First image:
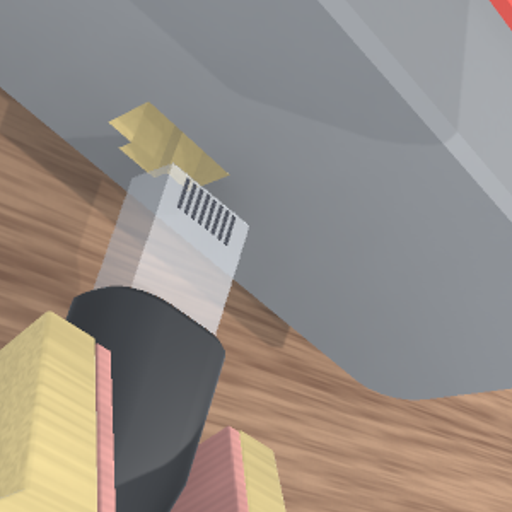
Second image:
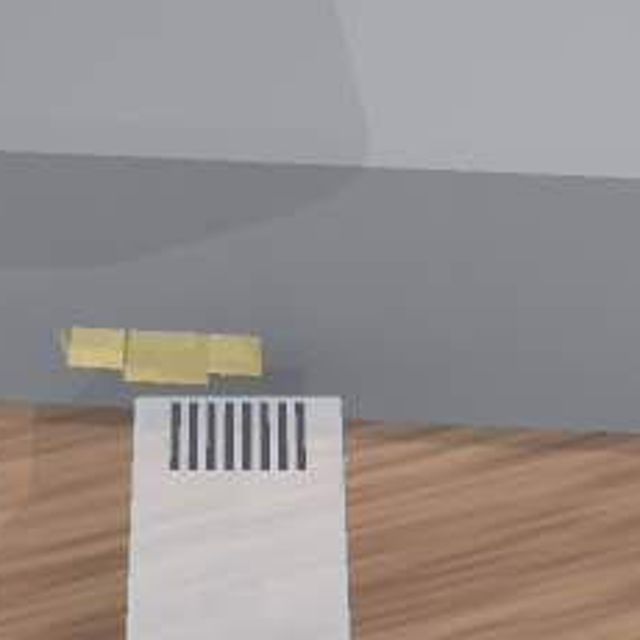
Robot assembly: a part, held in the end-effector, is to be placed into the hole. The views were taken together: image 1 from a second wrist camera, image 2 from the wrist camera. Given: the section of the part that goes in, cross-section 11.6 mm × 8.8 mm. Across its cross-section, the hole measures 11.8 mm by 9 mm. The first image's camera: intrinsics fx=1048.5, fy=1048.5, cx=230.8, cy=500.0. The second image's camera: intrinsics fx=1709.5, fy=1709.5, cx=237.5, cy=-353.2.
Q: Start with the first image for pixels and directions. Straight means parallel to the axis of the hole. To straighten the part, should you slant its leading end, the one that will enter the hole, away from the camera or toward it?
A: away

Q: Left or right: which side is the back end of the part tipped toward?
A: Right

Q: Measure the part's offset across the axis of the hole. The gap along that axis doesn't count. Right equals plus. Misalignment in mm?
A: 4.1 mm

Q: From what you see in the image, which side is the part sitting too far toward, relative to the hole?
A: The right

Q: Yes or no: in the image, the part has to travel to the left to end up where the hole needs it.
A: Yes

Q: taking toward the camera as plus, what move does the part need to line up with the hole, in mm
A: +2.4 mm

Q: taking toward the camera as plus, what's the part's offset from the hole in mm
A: -2.4 mm
